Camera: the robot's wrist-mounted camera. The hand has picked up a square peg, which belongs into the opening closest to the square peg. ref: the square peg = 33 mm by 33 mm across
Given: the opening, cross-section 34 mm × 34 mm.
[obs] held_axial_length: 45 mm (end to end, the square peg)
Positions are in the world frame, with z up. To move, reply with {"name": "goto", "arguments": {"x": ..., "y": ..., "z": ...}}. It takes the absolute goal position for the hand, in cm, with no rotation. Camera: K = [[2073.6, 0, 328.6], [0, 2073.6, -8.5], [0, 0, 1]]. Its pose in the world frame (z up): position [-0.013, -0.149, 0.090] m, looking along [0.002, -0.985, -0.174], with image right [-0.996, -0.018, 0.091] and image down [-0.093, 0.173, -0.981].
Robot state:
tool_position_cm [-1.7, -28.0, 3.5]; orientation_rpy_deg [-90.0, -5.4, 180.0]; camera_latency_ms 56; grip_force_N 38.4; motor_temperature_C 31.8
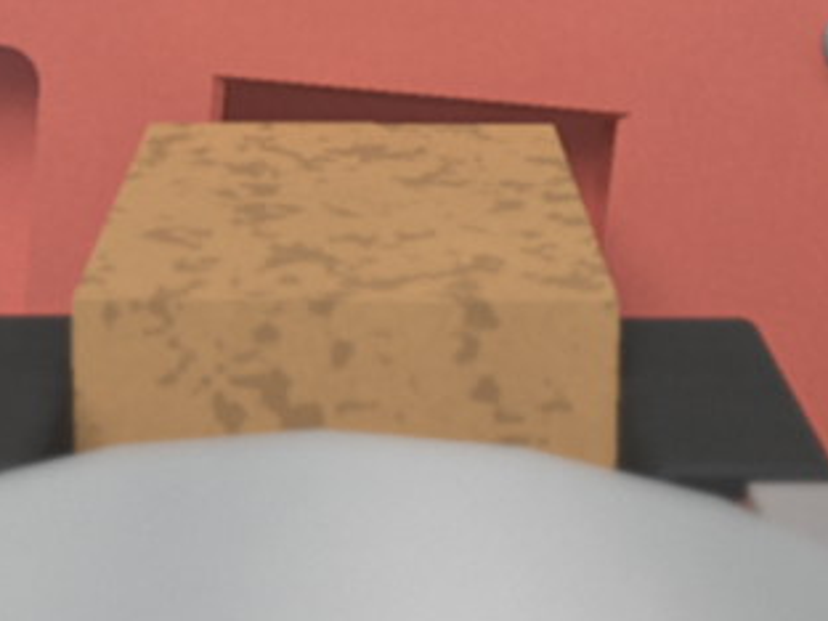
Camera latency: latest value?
56 ms
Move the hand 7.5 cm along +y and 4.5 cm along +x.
{"name": "goto", "arguments": {"x": 2.8, "y": -20.5, "z": 3.5}}
